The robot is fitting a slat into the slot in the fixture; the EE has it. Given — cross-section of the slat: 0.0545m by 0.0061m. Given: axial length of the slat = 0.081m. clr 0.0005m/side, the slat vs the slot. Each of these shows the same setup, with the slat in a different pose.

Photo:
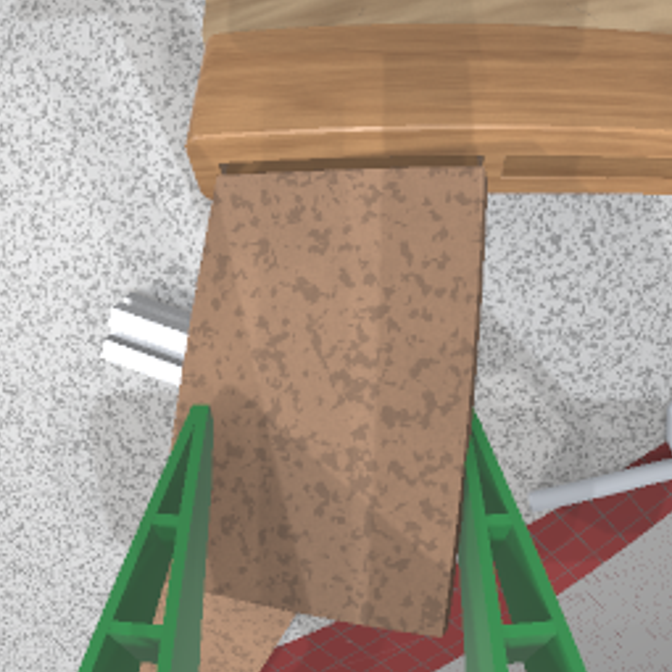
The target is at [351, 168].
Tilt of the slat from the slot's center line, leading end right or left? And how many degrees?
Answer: Right, 7 deg
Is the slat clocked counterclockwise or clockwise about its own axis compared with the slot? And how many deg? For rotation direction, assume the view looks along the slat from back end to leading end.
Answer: Counterclockwise, 14 deg
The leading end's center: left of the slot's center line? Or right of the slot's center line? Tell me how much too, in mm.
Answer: Left, 1 mm
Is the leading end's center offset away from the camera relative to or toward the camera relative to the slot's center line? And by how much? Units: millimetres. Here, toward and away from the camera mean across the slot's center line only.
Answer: Toward, 7 mm
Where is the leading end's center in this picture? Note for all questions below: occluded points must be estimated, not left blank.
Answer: [346, 175]
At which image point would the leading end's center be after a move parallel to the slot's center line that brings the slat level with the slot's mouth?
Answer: [346, 146]

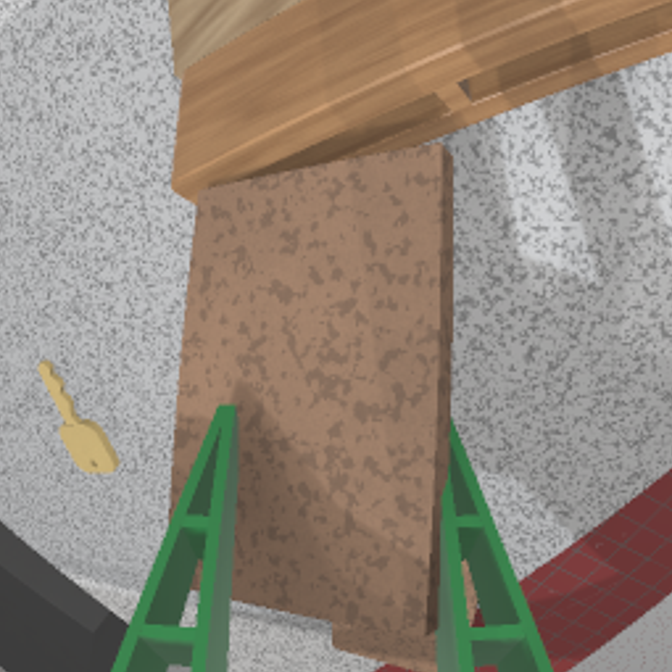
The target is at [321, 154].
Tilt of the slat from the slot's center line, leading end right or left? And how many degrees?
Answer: Right, 6 deg
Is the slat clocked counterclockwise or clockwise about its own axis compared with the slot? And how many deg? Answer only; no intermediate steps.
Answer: Clockwise, 4 deg
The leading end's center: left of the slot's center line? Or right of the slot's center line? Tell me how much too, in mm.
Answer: Left, 1 mm
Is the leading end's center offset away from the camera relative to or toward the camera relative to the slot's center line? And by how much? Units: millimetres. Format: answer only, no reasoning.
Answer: Toward, 4 mm
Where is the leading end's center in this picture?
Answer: [315, 172]
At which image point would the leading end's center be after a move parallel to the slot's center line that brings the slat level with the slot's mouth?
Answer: [313, 142]

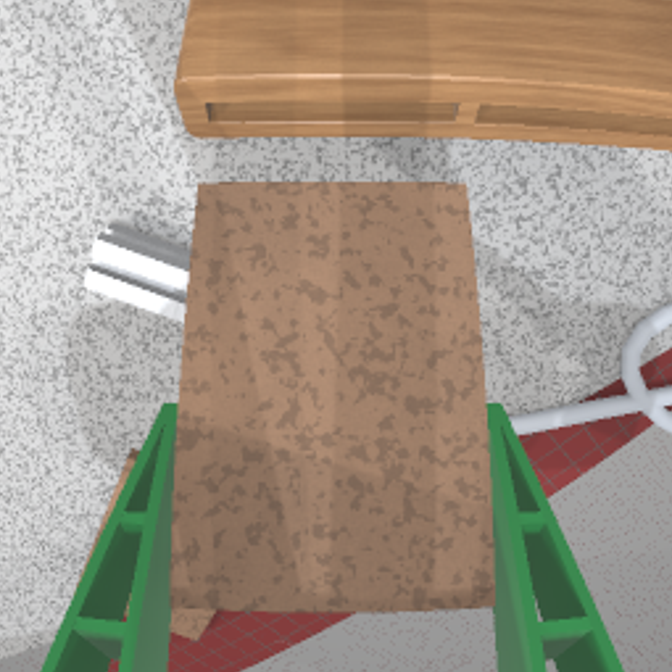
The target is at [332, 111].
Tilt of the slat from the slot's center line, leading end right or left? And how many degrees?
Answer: 0 deg
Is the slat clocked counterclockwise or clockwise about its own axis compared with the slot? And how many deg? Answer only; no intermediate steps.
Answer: 0 deg
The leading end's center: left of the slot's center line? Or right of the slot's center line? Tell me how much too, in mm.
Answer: 0 mm
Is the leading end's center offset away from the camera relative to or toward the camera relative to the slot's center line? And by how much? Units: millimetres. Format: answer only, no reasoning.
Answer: 0 mm
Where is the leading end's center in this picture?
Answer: [332, 188]
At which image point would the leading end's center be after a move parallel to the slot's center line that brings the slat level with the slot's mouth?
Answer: [332, 111]

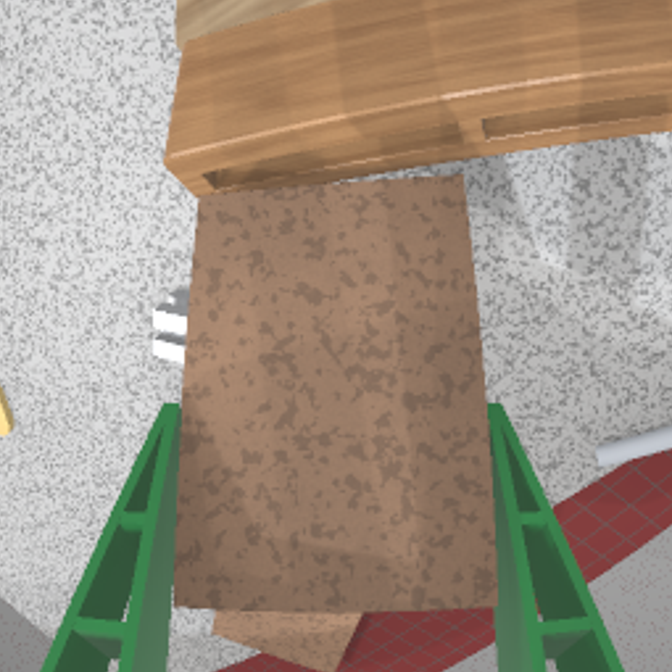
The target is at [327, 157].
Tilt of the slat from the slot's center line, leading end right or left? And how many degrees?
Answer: 0 deg
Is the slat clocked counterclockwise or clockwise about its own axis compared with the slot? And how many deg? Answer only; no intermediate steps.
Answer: Clockwise, 11 deg
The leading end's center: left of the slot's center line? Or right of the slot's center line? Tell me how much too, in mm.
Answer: 0 mm
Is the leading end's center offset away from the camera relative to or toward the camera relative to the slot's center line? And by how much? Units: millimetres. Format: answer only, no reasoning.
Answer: Away, 3 mm
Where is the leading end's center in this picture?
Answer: [330, 191]
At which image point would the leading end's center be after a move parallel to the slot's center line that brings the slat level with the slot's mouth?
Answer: [330, 166]

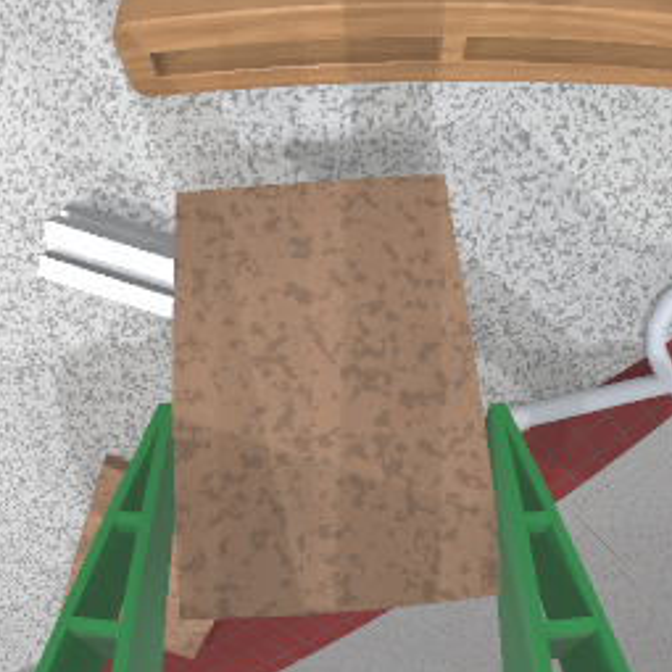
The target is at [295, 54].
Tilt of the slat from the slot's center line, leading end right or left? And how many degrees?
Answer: Left, 3 deg
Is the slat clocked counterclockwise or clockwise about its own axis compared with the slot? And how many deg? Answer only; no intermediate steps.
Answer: Clockwise, 2 deg
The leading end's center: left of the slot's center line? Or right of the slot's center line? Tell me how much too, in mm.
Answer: Right, 3 mm
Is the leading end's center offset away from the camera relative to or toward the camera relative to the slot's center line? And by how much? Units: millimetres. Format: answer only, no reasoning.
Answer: Away, 22 mm
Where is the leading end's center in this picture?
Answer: [310, 189]
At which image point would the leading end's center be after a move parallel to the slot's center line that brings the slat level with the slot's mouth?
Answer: [309, 124]

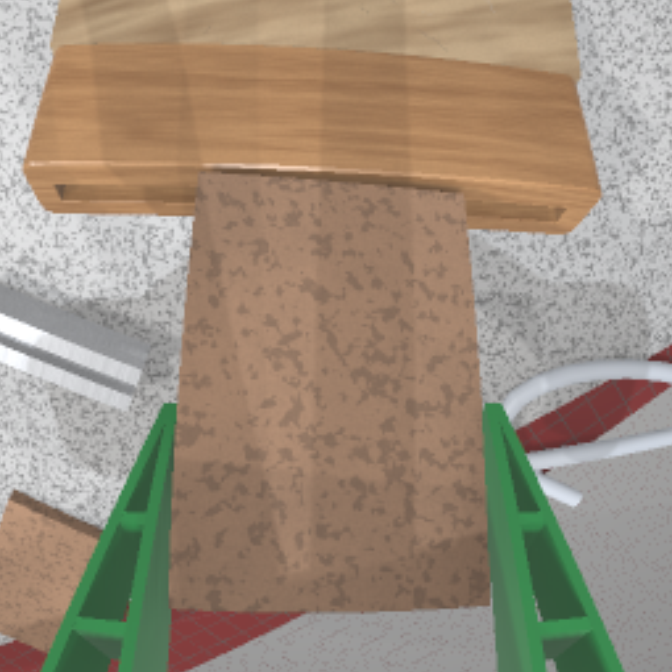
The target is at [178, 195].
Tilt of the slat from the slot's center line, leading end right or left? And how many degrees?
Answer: 0 deg
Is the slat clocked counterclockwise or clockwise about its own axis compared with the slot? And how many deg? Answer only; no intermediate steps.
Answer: Clockwise, 3 deg
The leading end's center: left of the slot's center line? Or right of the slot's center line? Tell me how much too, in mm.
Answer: Right, 32 mm
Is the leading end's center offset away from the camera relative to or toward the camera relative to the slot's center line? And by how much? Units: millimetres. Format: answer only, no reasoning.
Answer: Toward, 10 mm
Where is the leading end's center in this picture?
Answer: [332, 188]
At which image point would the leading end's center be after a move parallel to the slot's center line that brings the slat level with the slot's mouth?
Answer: [332, 177]

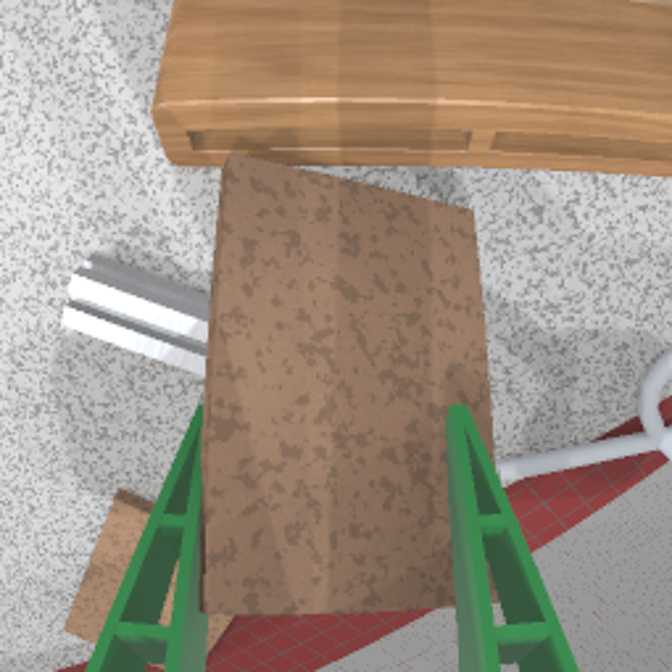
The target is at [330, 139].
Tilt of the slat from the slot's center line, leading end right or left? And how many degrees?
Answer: 0 deg
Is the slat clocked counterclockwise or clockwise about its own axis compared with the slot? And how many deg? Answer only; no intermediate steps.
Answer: Clockwise, 23 deg
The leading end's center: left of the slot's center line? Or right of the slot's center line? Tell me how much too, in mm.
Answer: Right, 5 mm
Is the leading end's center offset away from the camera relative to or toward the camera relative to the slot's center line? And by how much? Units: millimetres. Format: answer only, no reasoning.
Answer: Away, 10 mm
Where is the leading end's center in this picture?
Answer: [354, 188]
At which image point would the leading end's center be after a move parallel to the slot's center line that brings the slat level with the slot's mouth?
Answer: [354, 167]
